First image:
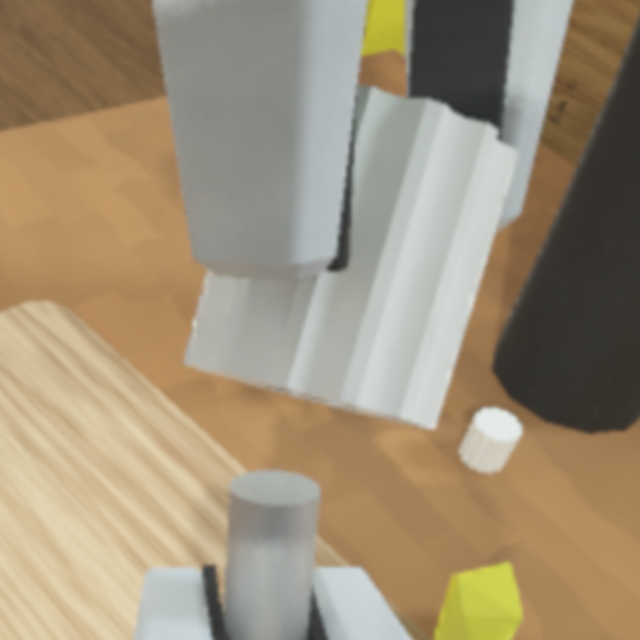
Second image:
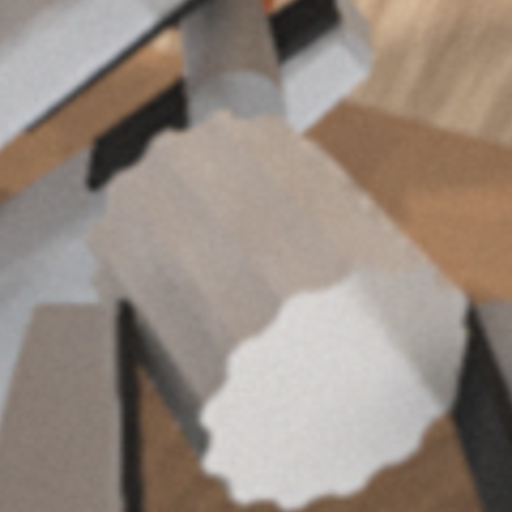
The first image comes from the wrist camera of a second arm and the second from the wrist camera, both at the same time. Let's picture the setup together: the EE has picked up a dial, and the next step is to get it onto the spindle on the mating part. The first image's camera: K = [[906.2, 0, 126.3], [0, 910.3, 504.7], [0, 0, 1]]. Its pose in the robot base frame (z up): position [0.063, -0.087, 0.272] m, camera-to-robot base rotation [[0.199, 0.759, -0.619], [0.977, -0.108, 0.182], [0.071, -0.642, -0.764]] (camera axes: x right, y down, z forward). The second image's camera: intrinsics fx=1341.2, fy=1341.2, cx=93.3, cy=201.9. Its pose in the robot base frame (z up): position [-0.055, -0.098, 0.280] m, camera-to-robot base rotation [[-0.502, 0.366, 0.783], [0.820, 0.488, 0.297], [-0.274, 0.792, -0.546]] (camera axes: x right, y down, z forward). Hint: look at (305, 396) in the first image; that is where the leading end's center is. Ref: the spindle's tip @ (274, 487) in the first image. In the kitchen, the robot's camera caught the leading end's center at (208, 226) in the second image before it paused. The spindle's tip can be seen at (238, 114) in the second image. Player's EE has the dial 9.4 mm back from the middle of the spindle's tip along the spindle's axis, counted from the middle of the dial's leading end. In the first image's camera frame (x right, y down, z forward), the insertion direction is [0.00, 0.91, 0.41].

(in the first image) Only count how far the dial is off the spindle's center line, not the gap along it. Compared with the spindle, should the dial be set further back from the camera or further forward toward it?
Further back
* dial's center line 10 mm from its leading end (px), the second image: (272, 306)
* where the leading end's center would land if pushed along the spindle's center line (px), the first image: (295, 510)
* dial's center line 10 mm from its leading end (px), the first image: (343, 263)
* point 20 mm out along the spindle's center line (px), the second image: (265, 271)
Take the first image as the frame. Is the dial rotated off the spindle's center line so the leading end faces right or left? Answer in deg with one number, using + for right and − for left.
-11
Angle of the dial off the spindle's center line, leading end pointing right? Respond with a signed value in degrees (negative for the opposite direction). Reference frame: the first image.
-11
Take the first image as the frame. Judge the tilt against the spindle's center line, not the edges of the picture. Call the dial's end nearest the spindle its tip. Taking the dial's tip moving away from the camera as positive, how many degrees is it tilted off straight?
-18°
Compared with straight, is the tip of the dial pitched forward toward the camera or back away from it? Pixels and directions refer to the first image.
The tip is pitched forward toward the camera.
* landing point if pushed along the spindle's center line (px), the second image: (200, 157)
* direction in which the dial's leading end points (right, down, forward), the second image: [-0.36, -0.53, 0.77]
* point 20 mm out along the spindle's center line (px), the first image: (292, 240)
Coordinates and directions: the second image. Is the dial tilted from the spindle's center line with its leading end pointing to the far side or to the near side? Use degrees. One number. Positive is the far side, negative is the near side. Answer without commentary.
-4
